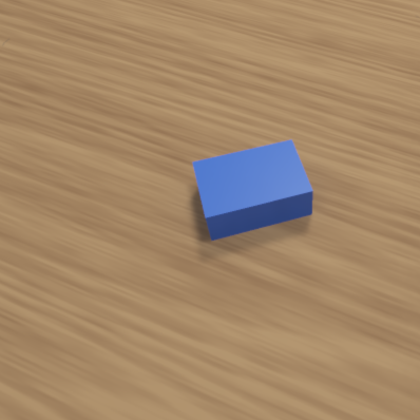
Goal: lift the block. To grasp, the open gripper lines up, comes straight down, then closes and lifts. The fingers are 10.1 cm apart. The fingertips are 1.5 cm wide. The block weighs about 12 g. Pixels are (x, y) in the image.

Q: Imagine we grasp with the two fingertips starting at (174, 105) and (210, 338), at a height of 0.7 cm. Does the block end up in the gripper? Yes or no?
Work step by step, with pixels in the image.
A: Way in: clear.
The fingers overlap it by 0.7 cm from their tips.
Width at the pads: 2.4 cm
Once gripped, the pads press on it head-on.
Weight: about 12 g
Center of mass: (252, 188), 1.8 cm horizontally from the middle of where it's gripped
The pads can hold that.
Answer: Yes
